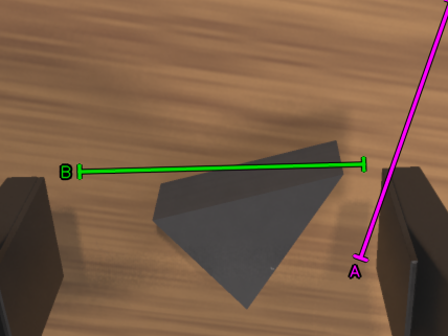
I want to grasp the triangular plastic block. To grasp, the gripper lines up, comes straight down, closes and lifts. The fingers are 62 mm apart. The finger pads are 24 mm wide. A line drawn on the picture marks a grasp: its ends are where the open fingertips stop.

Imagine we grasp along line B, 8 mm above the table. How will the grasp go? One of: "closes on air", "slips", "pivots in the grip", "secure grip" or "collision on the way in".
secure grip
